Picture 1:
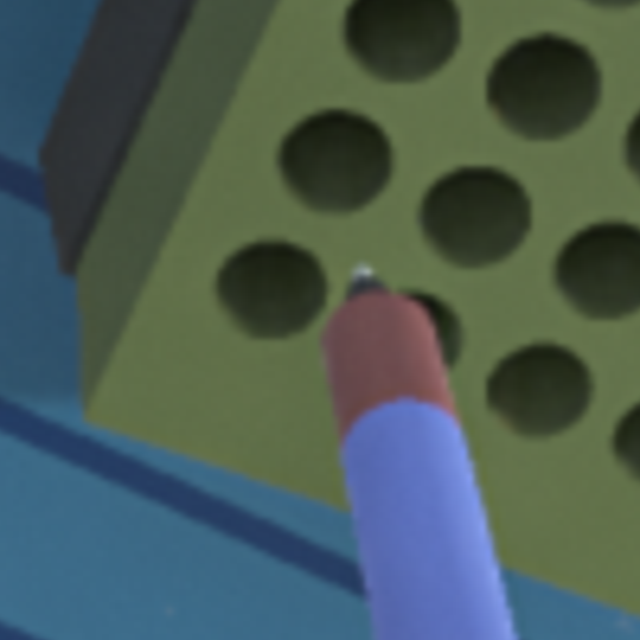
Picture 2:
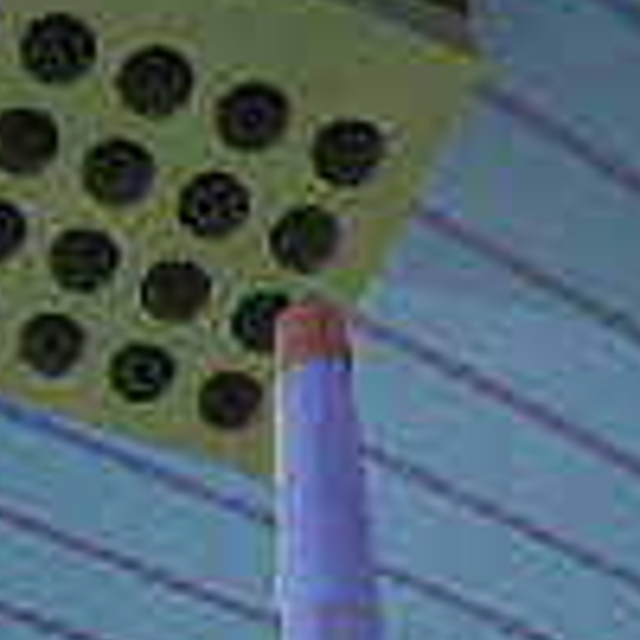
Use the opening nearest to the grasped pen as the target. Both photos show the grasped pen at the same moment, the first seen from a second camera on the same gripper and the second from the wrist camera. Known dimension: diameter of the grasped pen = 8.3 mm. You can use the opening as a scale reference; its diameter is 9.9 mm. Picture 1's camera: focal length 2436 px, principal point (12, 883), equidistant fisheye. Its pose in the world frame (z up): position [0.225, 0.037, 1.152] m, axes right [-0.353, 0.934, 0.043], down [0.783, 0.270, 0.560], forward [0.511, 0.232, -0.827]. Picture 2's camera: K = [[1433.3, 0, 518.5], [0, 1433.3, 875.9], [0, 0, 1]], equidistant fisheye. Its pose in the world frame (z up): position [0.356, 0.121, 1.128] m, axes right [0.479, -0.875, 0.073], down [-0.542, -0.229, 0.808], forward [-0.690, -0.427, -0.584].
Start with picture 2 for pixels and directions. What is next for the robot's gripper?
It's lined up and straight, so push it straight in.
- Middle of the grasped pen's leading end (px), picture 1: (361, 271)
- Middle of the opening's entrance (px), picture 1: (335, 162)
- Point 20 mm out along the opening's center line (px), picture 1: (362, 271)
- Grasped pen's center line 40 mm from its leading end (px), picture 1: (427, 562)
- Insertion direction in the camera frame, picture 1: [0.01, -0.66, 0.75]
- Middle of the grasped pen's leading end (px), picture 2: (309, 293)
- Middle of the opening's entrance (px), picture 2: (306, 240)
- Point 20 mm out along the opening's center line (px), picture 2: (309, 299)
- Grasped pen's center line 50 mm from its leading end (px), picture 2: (323, 511)
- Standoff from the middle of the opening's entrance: 19.1 mm
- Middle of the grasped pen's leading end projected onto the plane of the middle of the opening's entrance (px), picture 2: (306, 237)
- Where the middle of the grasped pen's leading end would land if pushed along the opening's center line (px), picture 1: (334, 167)
